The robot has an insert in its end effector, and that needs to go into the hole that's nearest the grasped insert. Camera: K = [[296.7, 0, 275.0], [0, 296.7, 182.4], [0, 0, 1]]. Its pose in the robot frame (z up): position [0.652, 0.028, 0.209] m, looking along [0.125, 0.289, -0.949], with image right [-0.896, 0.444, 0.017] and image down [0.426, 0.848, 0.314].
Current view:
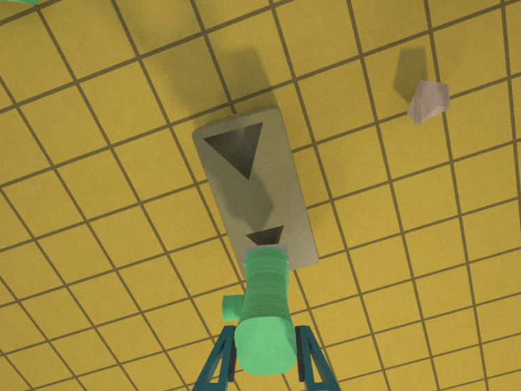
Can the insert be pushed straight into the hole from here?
No. Turn the insert 11 degrees counterclockwise, as seen from its back end. Then push it straight in.

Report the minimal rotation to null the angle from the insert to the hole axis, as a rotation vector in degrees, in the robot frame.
[0, 0, 0]

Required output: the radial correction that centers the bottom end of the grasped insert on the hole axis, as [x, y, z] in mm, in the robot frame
[0.0, 0.0, 0.0]

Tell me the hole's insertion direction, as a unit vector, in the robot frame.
[0.00, 0.00, -1.00]
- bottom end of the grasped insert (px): (267, 254)
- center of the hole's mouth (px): (267, 240)
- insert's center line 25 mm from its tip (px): (267, 281)
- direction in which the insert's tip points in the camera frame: [-0.02, -0.32, 0.95]
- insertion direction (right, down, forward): [-0.02, -0.31, 0.95]
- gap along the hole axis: 17.3 mm
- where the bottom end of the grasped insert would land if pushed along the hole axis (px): (267, 240)
